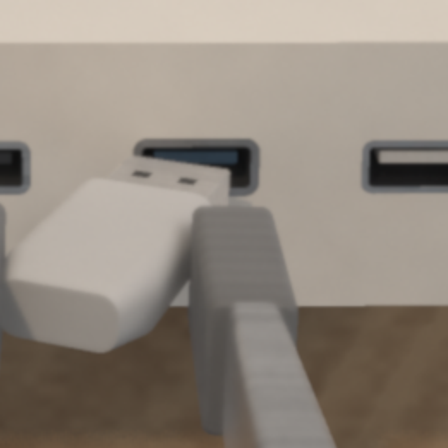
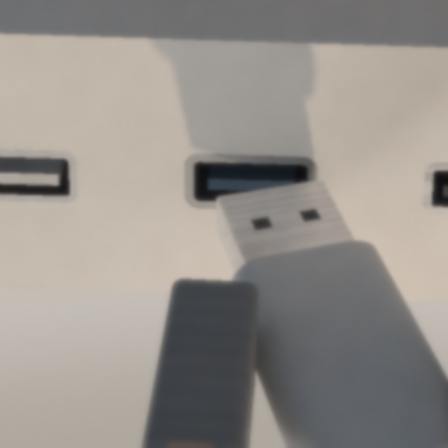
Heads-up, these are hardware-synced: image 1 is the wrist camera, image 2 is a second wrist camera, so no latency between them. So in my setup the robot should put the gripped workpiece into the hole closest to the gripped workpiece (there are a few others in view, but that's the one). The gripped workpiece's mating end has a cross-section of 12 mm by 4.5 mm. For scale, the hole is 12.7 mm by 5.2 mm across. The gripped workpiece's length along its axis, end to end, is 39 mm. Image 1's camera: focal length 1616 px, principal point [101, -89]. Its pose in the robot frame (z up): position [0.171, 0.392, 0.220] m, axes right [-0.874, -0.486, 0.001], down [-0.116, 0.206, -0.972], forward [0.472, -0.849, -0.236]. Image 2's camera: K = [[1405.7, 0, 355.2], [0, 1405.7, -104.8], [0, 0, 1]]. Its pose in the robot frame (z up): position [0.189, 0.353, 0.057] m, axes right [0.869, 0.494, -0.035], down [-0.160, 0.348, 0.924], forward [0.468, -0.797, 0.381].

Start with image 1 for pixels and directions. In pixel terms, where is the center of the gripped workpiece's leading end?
[178, 180]

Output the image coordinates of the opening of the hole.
[196, 167]

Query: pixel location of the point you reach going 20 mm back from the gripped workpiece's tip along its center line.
[122, 243]

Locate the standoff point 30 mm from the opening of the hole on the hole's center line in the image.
[216, 286]

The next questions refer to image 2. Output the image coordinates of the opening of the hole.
[250, 182]

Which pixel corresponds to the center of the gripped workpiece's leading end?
[269, 203]

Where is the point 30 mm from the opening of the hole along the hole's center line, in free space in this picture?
[228, 370]

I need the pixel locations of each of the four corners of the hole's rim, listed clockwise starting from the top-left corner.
[193, 161], [308, 164], [307, 204], [193, 200]

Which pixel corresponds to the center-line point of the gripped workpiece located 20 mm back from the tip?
[328, 329]

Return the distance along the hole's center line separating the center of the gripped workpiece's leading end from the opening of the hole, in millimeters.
4

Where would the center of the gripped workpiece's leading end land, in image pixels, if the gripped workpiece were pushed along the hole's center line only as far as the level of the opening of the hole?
[271, 183]

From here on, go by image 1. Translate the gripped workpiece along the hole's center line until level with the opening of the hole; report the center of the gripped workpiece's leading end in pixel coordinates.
[176, 167]

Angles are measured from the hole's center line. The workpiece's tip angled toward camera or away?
away

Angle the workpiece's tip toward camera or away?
toward

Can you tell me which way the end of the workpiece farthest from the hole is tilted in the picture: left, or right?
Left

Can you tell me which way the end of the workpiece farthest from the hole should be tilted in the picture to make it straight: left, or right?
Right

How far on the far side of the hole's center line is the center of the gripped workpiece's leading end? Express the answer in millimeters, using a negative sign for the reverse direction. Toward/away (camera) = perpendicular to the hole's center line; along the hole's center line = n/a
0

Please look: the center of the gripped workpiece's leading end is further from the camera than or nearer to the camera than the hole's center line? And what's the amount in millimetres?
0 mm

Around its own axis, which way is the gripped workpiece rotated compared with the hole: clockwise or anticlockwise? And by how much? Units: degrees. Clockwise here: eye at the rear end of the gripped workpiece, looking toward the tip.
1 deg clockwise

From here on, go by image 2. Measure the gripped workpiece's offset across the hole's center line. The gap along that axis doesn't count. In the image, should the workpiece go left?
Yes

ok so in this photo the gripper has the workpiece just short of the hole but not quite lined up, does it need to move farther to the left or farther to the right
farther to the left
